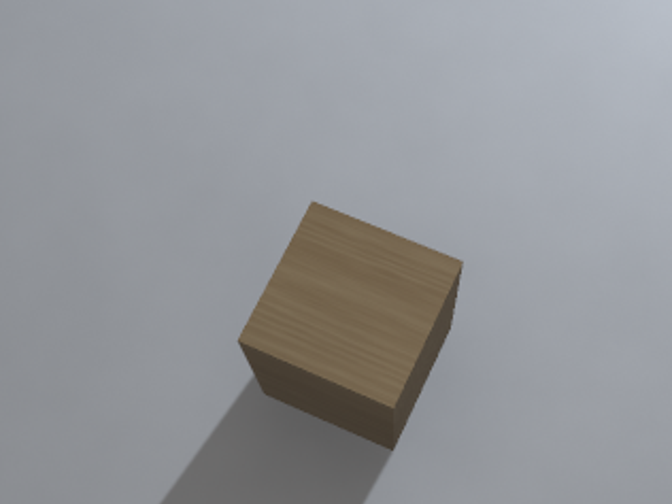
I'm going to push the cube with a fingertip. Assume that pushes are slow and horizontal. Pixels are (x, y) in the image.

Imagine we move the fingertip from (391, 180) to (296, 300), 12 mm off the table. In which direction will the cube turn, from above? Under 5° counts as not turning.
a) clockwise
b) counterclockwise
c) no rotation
b
